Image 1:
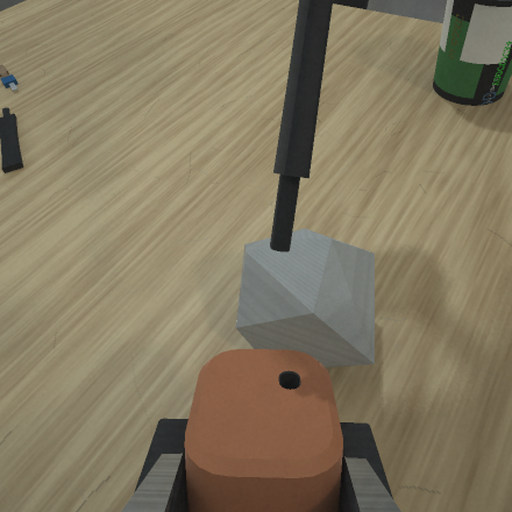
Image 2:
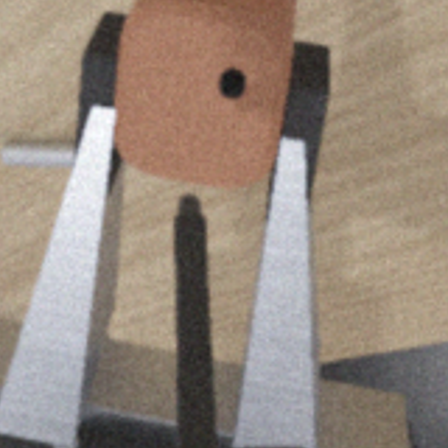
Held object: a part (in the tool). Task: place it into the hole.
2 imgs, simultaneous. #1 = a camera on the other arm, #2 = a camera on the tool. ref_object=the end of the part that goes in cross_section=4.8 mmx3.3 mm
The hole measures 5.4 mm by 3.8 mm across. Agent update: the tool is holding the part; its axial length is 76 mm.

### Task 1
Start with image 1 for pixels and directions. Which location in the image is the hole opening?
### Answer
(289, 379)
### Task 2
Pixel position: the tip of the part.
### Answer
(279, 249)
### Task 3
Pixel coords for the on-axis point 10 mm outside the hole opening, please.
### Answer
(291, 336)
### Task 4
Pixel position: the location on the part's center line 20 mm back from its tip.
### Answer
(296, 134)
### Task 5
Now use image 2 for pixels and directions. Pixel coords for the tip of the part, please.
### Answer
(189, 209)
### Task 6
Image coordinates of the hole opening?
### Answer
(232, 83)
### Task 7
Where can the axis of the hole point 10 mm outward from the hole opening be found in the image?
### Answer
(226, 117)
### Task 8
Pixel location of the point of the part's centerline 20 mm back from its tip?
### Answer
(192, 285)
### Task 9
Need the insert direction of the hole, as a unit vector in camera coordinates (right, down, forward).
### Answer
[0.17, -0.41, 0.89]
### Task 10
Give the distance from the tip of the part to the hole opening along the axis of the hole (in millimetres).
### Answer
29.4 mm
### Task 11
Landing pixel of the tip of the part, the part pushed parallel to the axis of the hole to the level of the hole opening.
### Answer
(213, 98)
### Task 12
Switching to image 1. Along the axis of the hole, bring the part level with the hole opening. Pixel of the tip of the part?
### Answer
(276, 390)
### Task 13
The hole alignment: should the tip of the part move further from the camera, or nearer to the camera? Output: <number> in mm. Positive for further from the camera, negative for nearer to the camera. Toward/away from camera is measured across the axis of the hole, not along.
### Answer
3.5
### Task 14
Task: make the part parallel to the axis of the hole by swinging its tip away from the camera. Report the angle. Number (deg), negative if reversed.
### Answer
11
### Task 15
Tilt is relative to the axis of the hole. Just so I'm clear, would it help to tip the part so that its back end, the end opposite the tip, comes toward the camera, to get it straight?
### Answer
Yes
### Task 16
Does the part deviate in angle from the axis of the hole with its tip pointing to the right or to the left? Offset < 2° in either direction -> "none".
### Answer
Left
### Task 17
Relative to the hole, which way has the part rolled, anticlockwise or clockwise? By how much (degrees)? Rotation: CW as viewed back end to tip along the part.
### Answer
Anticlockwise, 8°
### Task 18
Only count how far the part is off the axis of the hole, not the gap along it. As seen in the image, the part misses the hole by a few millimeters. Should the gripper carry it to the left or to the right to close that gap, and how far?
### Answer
To the right, 2.6 mm
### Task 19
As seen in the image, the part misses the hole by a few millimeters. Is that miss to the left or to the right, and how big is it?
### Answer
To the left, 2.6 mm
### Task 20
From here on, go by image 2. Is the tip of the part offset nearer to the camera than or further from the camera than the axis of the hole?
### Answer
Further
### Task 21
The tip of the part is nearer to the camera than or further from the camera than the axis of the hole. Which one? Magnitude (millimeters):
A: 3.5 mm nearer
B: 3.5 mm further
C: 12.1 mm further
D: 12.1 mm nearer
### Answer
B
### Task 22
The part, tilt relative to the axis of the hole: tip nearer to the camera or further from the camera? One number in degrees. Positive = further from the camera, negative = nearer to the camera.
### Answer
11
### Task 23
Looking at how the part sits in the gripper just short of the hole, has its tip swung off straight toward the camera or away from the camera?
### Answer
Its tip has swung 11° away from the camera.
